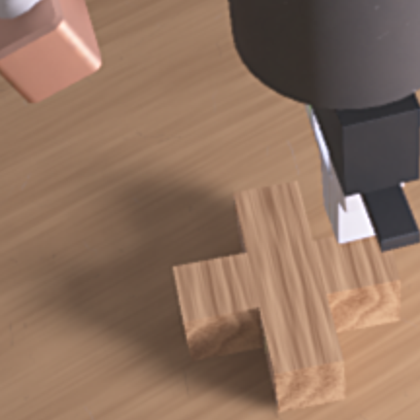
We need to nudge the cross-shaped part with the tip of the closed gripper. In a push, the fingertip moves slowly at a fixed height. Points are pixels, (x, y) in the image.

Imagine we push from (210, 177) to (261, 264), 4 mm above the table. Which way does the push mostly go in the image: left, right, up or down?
down

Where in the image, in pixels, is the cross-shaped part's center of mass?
(288, 294)

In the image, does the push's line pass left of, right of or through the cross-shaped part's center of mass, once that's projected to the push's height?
Through it

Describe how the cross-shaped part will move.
It slides along with almost no turn.
